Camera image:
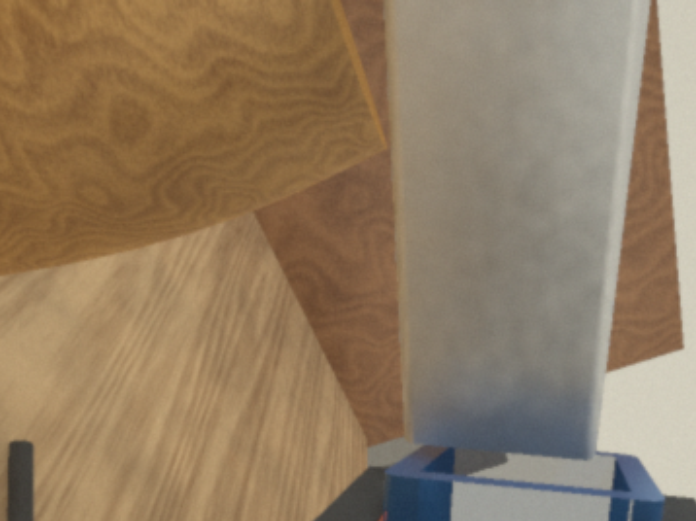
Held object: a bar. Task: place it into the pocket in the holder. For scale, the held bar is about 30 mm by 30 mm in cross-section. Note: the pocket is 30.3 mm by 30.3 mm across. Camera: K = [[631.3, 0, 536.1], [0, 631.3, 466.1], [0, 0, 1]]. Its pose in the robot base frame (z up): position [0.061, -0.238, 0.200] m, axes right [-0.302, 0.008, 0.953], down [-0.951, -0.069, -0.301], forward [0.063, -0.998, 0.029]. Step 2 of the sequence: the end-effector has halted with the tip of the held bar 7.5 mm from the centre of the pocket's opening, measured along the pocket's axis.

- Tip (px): (510, 411)
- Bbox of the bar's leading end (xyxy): [401, 373, 597, 461]
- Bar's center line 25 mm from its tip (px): (516, 263)
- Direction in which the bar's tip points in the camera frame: [-0.06, 0.87, 0.49]
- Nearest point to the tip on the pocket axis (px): (535, 418)
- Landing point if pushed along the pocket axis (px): (506, 454)

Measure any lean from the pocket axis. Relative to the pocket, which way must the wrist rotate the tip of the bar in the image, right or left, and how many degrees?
Left, 2 degrees

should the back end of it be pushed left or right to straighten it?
right

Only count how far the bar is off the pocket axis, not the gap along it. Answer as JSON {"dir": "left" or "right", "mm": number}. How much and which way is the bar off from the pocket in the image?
{"dir": "left", "mm": 4.2}

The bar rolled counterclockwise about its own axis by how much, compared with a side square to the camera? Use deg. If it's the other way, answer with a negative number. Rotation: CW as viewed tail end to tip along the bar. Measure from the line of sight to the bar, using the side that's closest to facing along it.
-7

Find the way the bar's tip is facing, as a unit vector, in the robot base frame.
[-0.78, -0.55, -0.30]

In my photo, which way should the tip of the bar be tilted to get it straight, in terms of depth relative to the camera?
Toward the camera

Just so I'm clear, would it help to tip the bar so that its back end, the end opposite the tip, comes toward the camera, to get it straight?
No

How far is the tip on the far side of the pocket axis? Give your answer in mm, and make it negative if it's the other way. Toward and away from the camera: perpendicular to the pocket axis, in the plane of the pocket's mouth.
6.4

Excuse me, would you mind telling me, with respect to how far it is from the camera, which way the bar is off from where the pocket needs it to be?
Too far from the camera

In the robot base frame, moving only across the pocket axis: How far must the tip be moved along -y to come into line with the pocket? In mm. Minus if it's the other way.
-6.1

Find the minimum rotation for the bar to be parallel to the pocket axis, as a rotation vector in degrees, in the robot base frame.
[8, -1, -17]

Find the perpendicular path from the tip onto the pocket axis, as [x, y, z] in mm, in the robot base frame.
[-3.2, 6.1, 3.4]
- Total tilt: 19°
